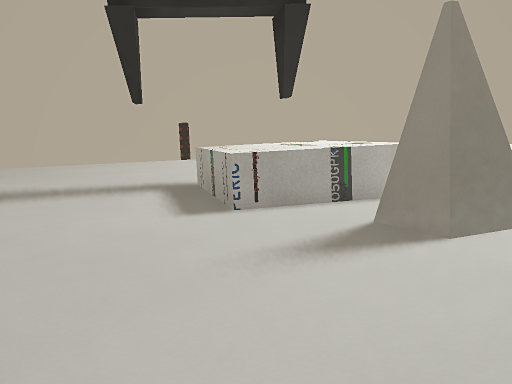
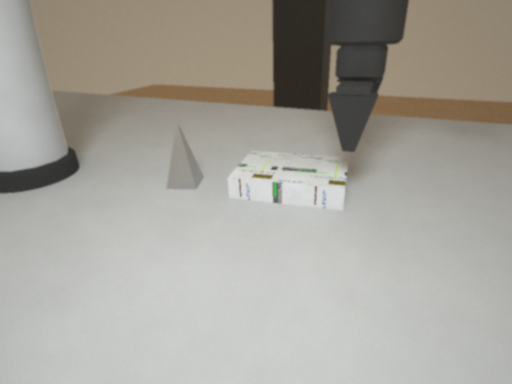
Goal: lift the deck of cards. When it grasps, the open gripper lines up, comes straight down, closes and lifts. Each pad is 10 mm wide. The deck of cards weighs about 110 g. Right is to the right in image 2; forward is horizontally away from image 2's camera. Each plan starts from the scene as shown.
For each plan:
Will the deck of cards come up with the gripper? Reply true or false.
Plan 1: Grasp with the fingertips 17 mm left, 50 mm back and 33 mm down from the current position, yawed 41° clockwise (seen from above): false
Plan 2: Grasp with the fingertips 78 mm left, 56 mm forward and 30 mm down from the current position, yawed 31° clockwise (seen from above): false
